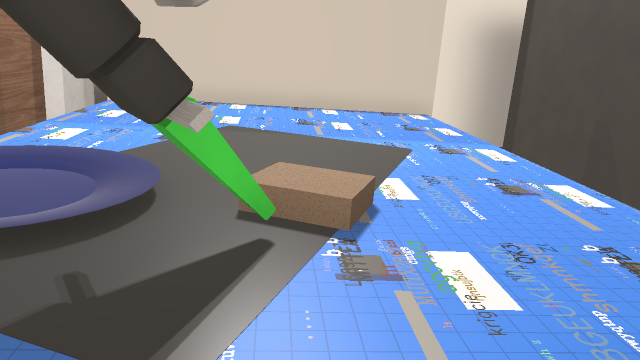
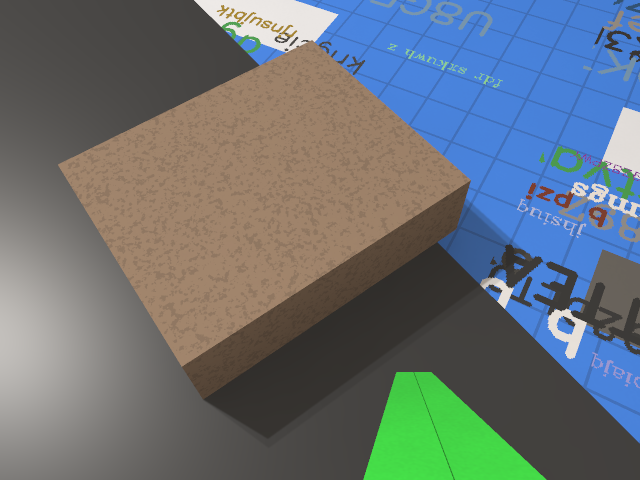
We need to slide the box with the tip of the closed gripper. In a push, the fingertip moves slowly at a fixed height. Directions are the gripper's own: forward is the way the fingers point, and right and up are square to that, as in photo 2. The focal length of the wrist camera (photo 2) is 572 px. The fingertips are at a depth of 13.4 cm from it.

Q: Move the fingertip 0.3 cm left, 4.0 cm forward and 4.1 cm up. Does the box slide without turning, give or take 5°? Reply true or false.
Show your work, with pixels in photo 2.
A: The push goes from (412, 390) to (385, 195).
In photo 2, it goes mostly up.
The center of mass is at (264, 198). Projected to the push's height, it's at (263, 192).
The push's line passes right of the center of mass.
Pushing up, right of the center of mass, turns it counterclockwise.
Answer: false

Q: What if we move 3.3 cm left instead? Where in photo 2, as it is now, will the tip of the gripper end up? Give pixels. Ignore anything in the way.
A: (273, 391)
